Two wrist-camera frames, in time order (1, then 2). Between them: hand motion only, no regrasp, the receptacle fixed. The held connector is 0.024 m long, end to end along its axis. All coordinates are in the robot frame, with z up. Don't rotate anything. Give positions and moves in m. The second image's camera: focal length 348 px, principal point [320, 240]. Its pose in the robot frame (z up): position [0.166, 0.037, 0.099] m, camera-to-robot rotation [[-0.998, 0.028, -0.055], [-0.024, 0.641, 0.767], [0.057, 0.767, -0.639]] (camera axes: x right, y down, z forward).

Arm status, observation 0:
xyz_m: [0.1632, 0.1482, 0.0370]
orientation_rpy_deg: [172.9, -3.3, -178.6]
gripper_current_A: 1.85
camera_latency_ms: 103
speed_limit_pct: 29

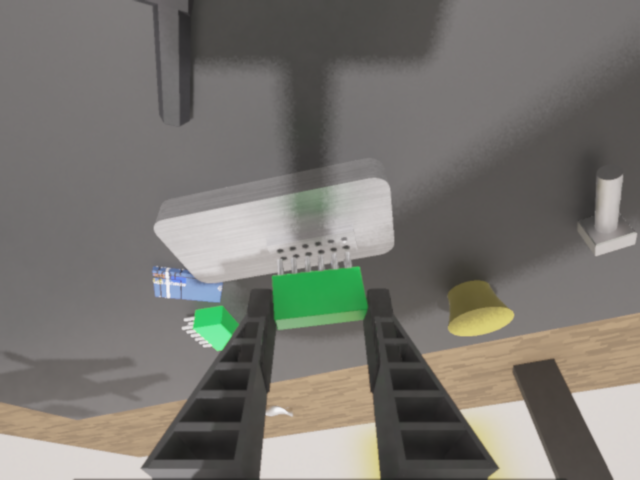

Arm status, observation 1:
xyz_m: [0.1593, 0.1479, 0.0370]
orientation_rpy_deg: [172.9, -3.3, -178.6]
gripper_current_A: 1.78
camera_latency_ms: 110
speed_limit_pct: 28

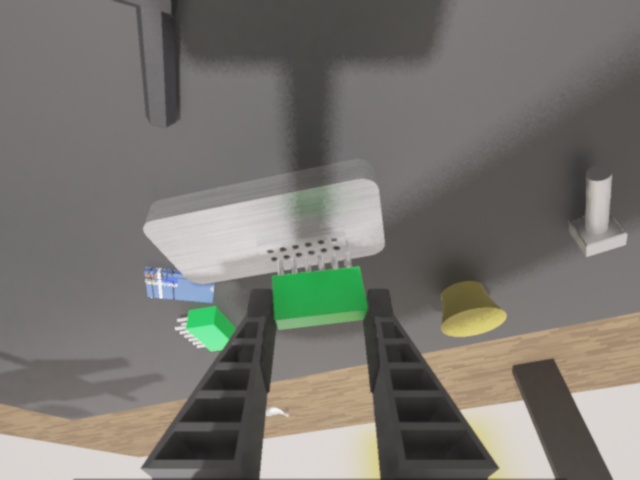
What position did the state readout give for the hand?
[0.1593, 0.1479, 0.0370]
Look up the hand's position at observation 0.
[0.1632, 0.1482, 0.0370]
